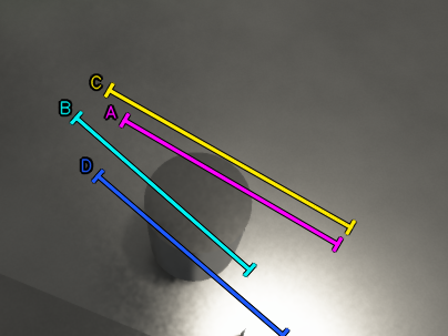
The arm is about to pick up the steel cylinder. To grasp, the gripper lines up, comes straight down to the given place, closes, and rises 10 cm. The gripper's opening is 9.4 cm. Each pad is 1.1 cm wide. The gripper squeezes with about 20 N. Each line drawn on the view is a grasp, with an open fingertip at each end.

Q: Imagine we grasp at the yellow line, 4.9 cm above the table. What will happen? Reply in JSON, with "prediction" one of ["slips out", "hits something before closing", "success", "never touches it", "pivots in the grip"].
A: {"prediction": "never touches it"}
